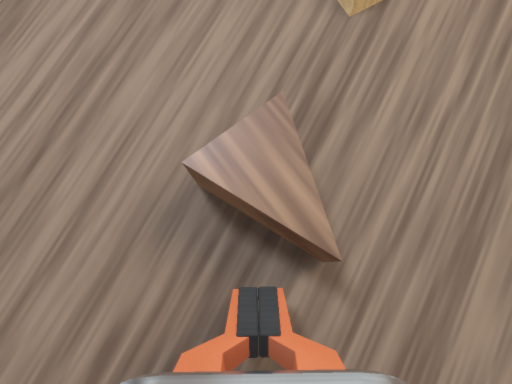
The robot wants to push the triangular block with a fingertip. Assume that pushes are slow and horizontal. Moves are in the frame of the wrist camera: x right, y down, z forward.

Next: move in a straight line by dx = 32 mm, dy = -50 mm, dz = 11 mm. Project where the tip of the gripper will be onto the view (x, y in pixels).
(323, 187)

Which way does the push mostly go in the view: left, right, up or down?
up

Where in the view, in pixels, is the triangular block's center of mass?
(266, 179)

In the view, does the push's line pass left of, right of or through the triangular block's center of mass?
Right of it

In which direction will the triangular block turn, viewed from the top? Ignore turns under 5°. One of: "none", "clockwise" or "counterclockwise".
counterclockwise
